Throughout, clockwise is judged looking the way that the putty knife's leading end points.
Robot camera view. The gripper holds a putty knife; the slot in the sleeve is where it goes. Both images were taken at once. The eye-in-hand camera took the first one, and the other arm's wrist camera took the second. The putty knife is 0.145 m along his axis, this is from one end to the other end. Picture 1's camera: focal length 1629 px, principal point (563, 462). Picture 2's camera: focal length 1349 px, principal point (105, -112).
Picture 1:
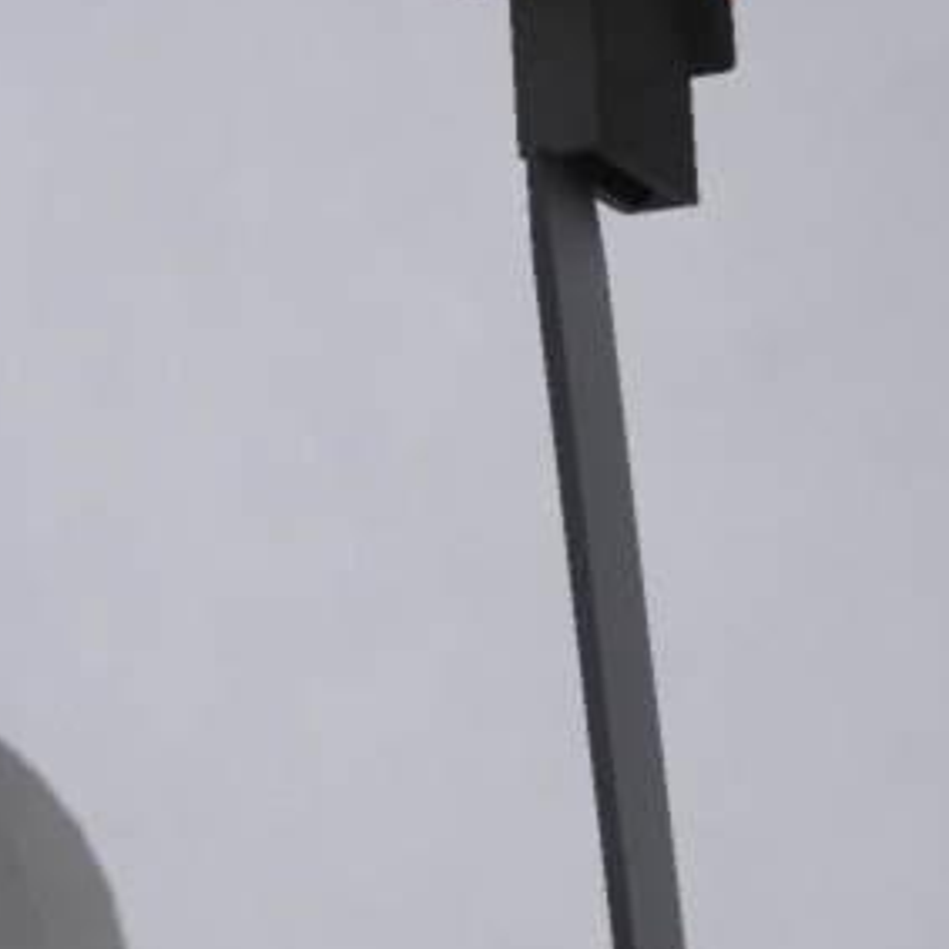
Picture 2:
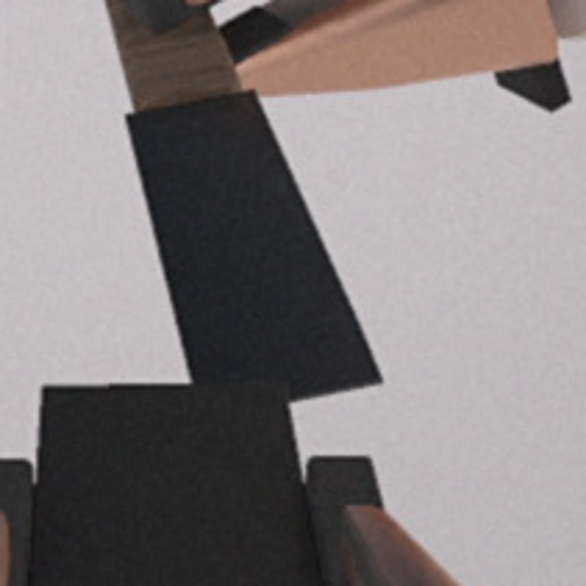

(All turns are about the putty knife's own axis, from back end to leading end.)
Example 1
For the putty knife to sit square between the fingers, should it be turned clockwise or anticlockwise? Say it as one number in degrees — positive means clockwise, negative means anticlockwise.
12.4

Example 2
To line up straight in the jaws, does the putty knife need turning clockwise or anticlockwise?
Clockwise
